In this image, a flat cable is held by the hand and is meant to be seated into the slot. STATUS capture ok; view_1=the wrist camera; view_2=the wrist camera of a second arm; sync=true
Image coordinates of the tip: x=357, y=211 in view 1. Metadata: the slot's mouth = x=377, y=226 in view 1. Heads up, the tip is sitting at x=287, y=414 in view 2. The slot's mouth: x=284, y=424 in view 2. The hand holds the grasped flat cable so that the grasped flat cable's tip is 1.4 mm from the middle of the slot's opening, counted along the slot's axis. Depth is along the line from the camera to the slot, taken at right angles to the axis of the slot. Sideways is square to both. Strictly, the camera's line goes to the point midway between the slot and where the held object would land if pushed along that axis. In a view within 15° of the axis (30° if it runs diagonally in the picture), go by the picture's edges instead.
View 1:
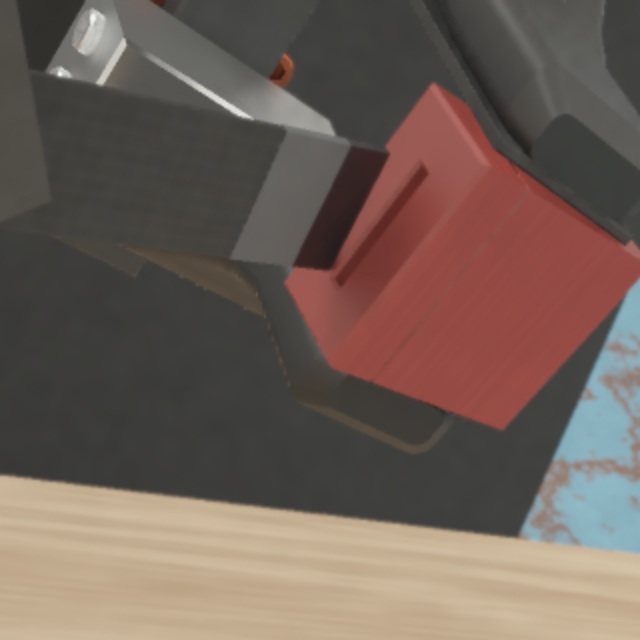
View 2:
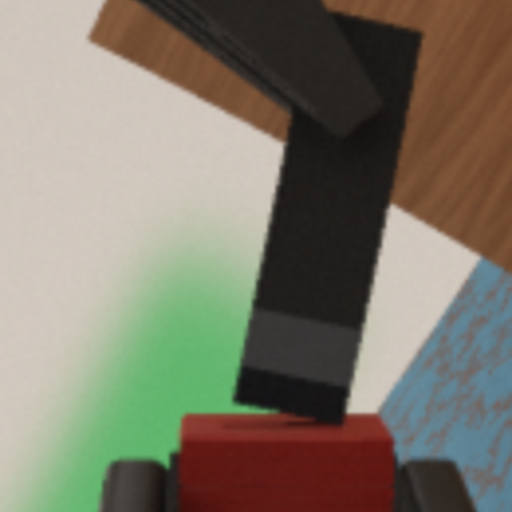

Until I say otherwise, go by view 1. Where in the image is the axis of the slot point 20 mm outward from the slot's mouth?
x=174, y=123
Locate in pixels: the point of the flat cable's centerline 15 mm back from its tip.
x=198, y=184
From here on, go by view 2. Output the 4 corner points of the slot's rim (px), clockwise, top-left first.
x=225, y=423, x=342, y=422, x=343, y=425, x=225, y=425
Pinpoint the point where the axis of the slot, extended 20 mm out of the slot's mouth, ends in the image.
x=285, y=232
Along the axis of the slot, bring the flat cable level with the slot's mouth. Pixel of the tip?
x=287, y=427
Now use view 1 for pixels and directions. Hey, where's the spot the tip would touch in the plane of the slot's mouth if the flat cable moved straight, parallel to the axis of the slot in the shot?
x=369, y=217
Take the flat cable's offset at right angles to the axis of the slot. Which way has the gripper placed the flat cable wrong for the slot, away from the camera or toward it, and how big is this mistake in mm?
Away from the camera, 1.4 mm.
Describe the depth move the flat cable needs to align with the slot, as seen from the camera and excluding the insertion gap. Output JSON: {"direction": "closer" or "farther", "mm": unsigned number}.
{"direction": "closer", "mm": 1.4}
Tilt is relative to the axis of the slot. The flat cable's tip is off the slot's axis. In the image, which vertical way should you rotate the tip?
Down
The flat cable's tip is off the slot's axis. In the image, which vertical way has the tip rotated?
Up
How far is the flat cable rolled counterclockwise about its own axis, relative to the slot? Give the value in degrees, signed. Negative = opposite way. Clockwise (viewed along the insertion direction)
0
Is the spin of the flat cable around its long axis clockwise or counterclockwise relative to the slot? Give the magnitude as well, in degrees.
0°
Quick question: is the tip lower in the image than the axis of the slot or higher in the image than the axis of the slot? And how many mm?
0.3 mm higher
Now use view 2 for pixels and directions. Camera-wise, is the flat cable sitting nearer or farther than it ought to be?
nearer
